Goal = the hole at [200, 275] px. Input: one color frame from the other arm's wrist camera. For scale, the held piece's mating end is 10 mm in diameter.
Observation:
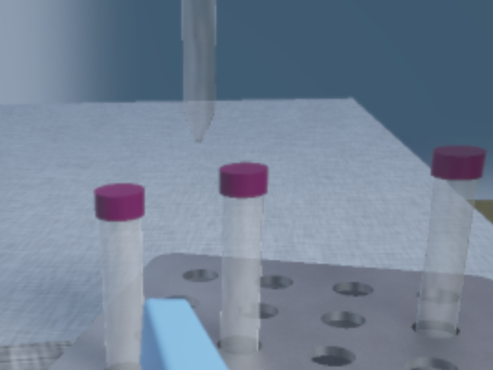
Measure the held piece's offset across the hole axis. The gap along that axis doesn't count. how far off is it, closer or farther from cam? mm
farther, 9.8 mm
